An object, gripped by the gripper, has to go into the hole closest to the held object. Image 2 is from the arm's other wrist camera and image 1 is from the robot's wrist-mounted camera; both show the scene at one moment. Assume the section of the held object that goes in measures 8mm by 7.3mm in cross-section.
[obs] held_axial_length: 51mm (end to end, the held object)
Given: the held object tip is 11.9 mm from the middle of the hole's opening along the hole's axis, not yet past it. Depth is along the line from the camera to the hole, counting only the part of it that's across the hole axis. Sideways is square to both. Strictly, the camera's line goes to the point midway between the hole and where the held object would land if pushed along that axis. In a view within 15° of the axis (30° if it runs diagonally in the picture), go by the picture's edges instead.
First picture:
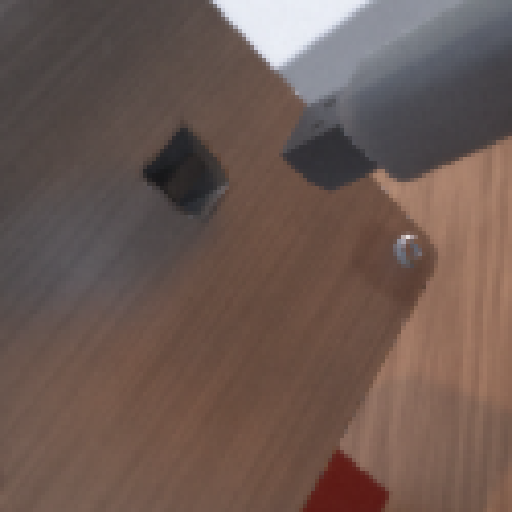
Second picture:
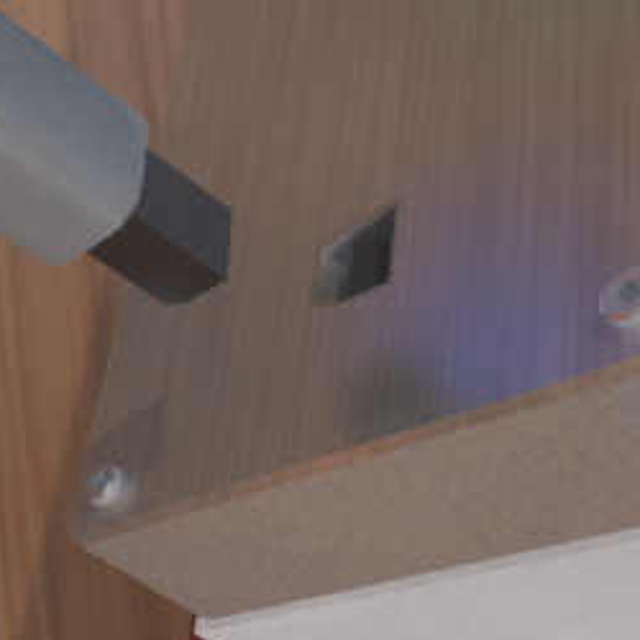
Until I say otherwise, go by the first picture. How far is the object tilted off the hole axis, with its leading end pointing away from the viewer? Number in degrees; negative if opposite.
-2
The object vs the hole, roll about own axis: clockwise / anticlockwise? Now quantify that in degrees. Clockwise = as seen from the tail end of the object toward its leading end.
6° anticlockwise
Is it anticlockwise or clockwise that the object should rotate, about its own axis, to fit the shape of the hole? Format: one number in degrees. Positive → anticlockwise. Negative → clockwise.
-6
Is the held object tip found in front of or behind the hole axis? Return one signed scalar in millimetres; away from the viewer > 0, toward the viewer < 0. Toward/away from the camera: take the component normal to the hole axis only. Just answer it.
7
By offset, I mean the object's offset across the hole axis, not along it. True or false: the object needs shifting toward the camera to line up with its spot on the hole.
True
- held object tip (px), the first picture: x=315, y=153
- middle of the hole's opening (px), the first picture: x=190, y=174
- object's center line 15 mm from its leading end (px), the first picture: x=405, y=109
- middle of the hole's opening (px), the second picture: x=354, y=259
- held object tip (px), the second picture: x=200, y=264
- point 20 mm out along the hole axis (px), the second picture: x=196, y=135
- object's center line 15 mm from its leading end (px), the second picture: x=72, y=176
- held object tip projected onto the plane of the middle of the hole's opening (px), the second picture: x=292, y=332
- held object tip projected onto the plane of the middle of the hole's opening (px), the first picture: x=253, y=183
